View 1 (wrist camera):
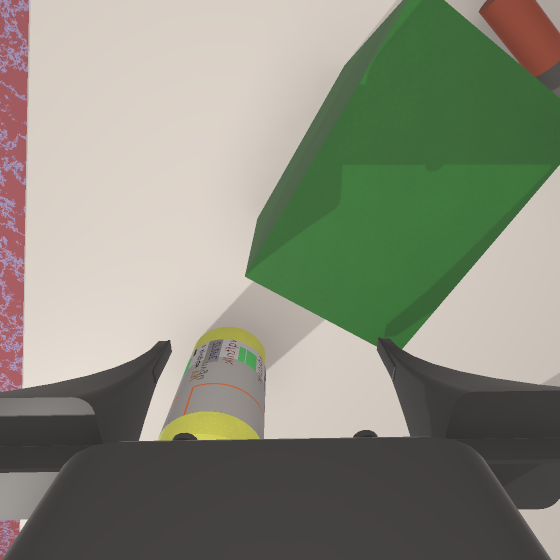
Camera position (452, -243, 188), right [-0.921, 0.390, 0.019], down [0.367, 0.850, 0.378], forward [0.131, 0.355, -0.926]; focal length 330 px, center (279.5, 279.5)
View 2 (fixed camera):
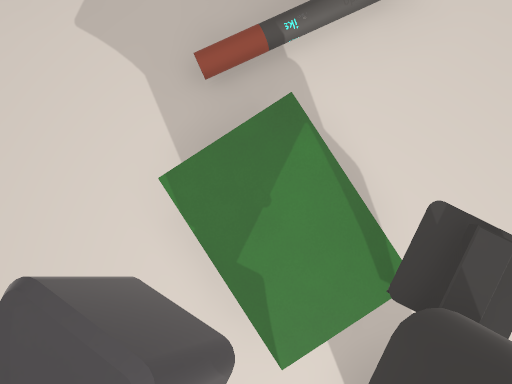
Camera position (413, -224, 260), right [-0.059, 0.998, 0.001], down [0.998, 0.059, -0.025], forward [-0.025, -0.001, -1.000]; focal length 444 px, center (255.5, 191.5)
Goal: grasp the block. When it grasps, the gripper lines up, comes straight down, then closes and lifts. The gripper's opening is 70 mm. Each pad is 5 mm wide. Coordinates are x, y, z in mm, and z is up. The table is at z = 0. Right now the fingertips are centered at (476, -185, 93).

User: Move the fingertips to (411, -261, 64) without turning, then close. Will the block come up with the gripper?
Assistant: No

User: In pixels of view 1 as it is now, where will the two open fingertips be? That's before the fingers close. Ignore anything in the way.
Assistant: (257, 28) and (480, 30)

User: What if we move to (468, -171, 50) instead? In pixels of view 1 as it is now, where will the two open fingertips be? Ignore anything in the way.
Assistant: (227, 310) and (376, 309)

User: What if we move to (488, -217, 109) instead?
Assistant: (52, 301) and (318, 299)

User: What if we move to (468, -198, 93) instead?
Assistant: (172, 305) and (389, 303)
